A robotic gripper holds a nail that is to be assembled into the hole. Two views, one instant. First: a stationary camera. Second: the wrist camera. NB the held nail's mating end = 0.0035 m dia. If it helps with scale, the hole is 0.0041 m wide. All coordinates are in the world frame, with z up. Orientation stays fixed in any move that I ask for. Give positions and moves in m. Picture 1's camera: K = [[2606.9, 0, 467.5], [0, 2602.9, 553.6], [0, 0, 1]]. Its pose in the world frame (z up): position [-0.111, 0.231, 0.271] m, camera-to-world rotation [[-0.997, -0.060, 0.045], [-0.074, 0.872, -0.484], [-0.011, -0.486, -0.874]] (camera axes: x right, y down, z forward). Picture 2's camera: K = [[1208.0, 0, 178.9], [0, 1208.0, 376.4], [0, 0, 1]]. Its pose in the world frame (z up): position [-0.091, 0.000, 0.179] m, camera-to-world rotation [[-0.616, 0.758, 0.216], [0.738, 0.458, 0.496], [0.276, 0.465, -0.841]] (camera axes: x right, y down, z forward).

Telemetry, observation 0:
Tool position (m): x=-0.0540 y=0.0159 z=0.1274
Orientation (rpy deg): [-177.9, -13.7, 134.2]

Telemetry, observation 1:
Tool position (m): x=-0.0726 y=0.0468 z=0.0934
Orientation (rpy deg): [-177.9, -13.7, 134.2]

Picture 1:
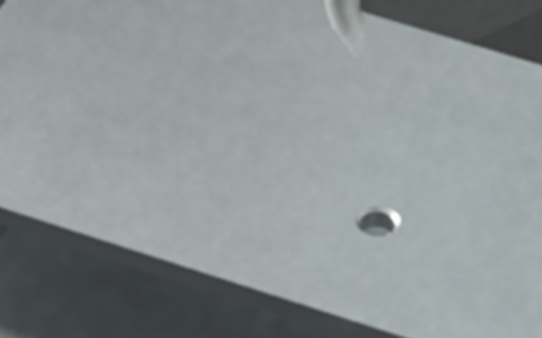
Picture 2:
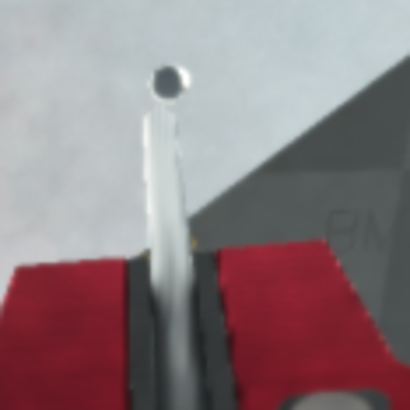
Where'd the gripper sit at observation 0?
x=-0.0540 y=0.0159 z=0.1274

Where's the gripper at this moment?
x=-0.0726 y=0.0468 z=0.0934
